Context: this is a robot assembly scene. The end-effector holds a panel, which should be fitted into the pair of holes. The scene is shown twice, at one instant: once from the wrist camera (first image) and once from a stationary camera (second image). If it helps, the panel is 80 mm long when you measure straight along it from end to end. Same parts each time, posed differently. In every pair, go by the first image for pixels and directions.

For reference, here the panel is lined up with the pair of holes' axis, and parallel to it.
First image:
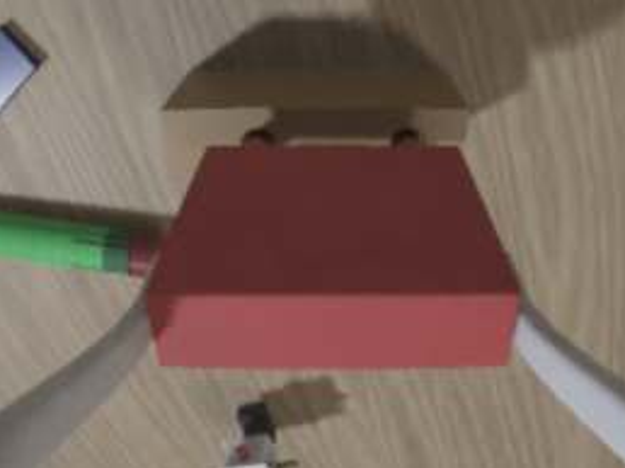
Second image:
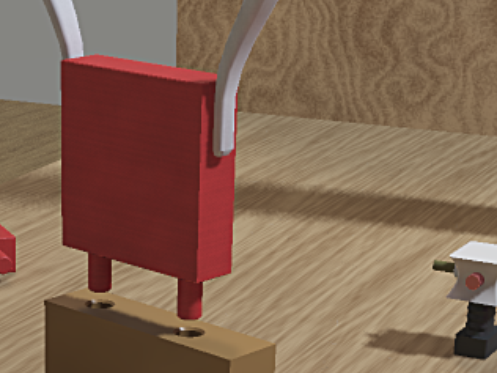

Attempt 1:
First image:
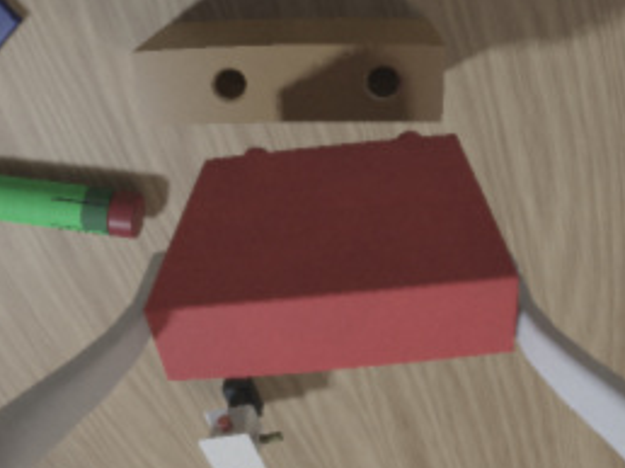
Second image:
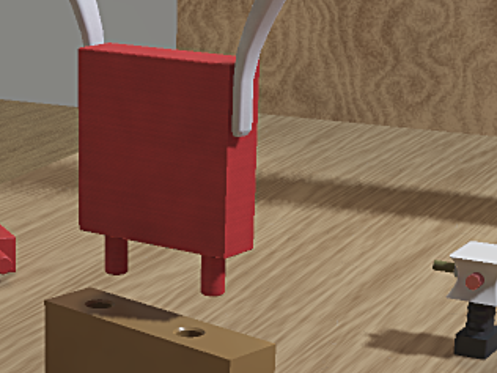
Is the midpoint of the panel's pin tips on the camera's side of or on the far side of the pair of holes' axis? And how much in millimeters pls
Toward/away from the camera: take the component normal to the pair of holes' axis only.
16.7 mm to the far side
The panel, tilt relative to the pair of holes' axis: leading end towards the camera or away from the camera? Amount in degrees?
0.4° towards
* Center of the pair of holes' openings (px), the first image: (306, 83)
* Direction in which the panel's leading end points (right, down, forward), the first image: [-0.01, -0.53, 0.85]

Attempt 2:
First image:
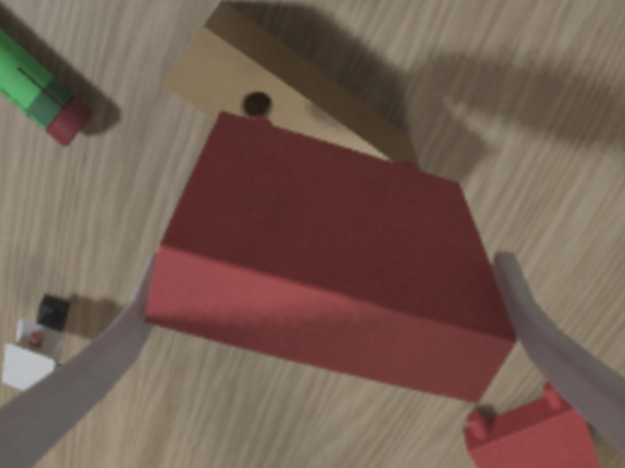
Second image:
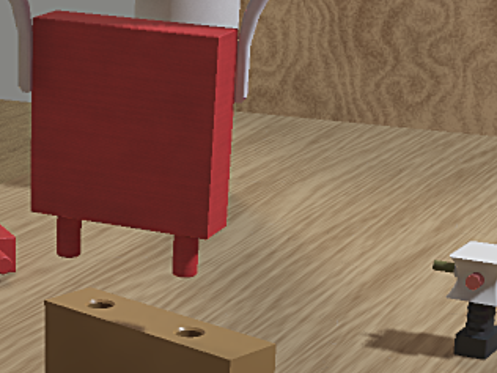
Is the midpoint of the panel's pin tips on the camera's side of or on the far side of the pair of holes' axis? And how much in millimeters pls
7.6 mm to the camera's side
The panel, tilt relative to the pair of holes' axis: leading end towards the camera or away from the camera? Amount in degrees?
1.5° away
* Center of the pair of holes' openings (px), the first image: (313, 145)
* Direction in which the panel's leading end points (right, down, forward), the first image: [-0.01, -0.53, 0.85]

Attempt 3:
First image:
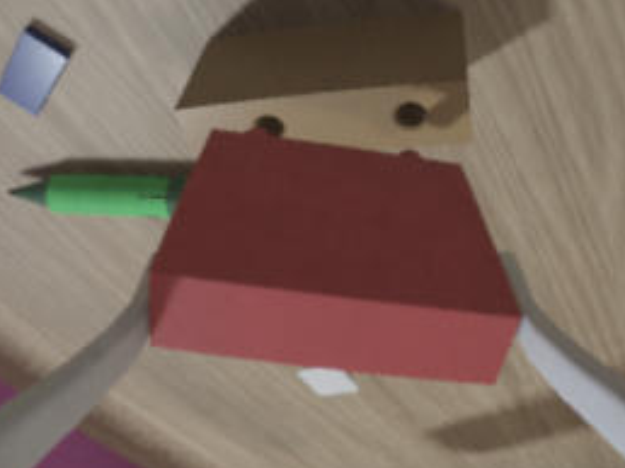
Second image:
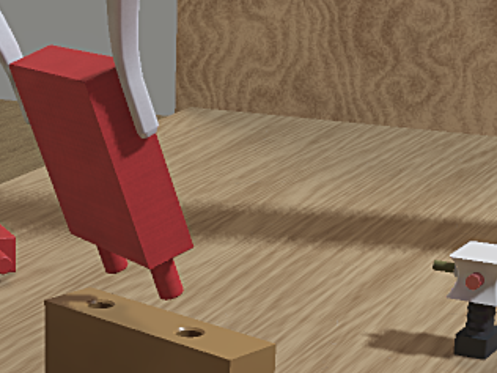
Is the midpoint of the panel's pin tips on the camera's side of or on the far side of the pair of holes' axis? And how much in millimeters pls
0.0 mm
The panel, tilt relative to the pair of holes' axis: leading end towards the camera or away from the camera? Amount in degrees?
19.2° away
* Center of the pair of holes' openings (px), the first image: (338, 122)
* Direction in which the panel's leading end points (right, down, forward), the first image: [-0.01, -0.53, 0.85]
